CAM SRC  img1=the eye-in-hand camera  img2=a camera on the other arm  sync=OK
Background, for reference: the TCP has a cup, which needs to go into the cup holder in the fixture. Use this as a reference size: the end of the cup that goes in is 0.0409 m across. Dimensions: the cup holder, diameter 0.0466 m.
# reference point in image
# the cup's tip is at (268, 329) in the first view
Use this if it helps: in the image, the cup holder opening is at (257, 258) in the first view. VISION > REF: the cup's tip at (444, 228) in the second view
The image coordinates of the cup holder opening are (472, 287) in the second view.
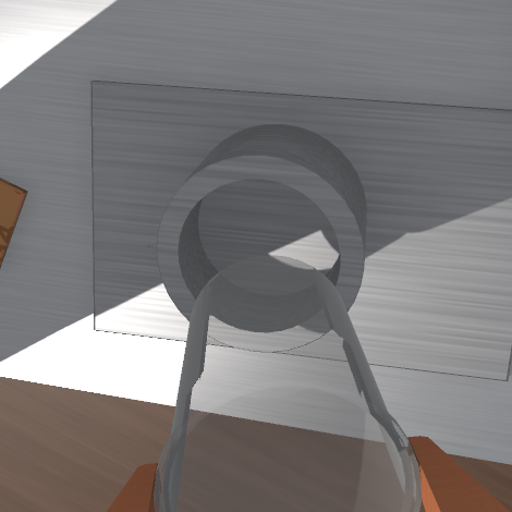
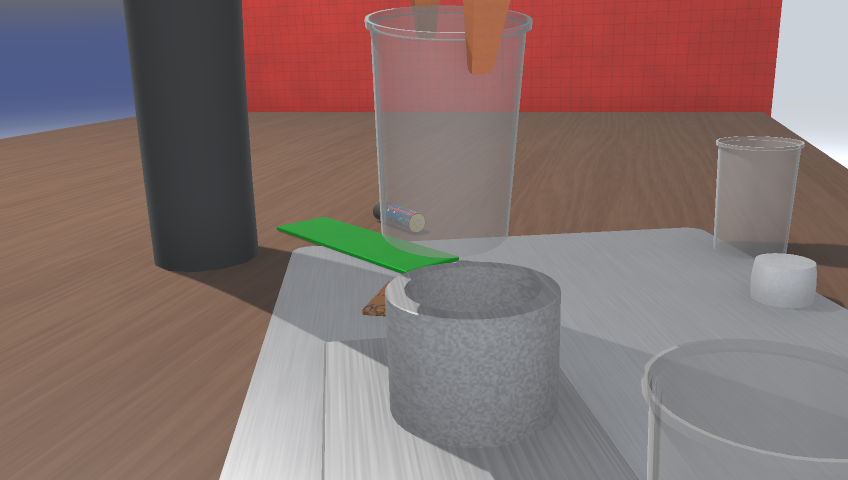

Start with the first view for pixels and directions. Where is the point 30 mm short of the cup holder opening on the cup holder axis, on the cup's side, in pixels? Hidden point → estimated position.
(240, 302)

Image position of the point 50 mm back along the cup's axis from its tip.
(281, 445)

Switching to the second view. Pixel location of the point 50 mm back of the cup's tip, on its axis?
(447, 74)

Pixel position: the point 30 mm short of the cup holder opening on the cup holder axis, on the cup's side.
(471, 201)

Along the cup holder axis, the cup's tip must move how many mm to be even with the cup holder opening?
23 mm

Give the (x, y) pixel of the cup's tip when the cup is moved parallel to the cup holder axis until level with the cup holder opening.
(446, 296)

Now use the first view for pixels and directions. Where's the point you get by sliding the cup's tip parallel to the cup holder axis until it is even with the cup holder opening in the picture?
(279, 293)

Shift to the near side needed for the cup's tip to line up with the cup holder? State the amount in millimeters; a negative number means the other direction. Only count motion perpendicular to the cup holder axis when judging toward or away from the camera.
8

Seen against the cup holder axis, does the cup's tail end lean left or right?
Right

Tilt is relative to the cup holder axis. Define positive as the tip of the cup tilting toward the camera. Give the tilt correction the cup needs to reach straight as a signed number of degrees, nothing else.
3

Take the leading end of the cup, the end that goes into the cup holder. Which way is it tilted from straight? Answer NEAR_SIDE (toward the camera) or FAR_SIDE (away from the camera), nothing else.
FAR_SIDE

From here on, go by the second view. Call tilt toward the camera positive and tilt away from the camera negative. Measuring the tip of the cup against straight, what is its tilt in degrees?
-10°

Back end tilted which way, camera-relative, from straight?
Toward the camera.
